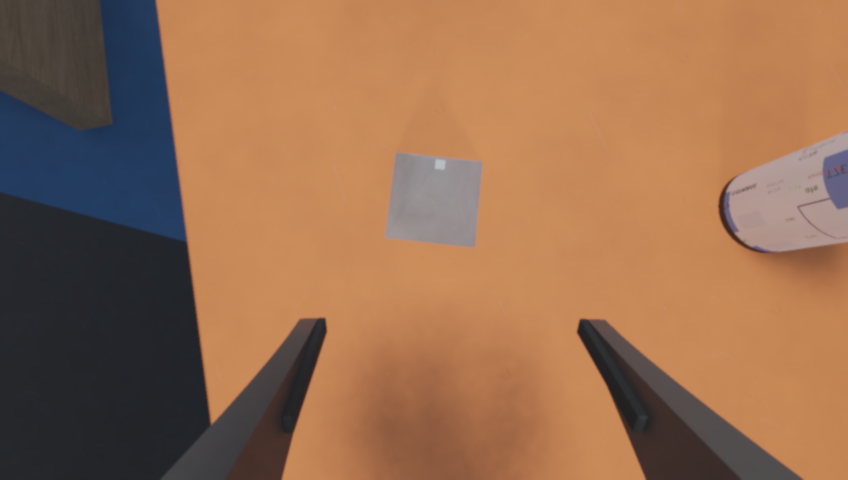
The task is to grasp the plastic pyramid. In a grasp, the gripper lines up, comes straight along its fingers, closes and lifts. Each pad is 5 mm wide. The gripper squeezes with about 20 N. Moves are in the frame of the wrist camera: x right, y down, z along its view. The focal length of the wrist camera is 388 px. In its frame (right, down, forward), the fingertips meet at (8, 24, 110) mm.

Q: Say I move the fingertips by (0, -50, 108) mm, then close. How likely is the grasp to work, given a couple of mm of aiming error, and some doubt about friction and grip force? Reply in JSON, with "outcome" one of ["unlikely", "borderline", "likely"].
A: {"outcome": "likely"}

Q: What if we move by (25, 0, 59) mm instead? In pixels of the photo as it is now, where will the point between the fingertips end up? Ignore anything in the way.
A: (500, 294)
